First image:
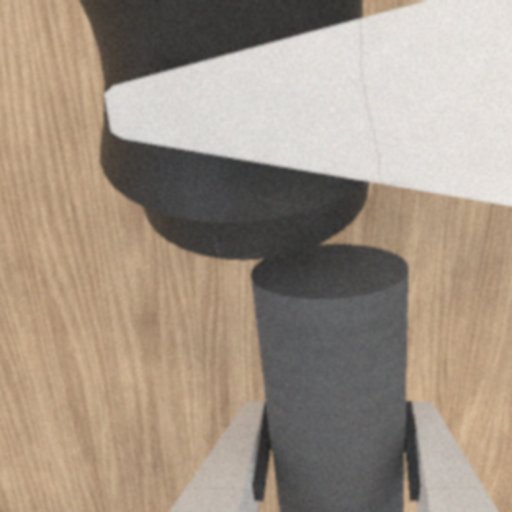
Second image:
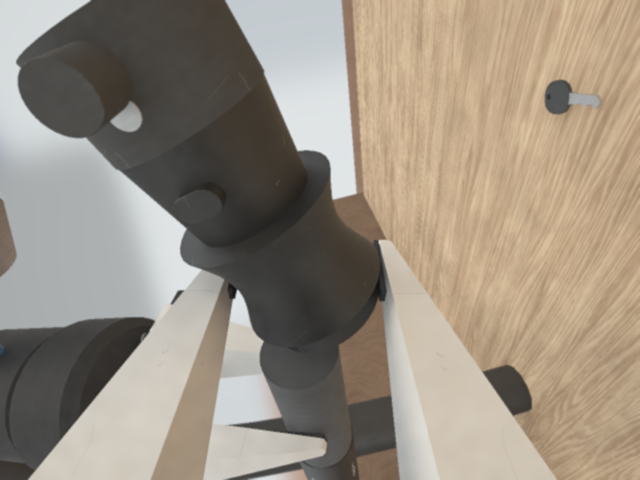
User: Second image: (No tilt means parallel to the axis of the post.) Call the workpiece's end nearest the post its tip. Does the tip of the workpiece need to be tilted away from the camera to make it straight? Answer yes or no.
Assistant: yes
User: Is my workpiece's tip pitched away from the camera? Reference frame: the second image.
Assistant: No.
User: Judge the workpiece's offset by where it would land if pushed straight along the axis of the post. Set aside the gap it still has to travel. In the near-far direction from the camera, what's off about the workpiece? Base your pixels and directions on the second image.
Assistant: It's too far from the camera.
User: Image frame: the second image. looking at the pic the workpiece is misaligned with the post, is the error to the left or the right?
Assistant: to the right
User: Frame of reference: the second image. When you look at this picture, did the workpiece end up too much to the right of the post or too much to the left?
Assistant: right
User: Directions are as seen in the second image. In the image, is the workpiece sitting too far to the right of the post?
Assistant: Yes
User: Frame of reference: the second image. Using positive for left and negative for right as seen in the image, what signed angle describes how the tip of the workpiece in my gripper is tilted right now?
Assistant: -19°
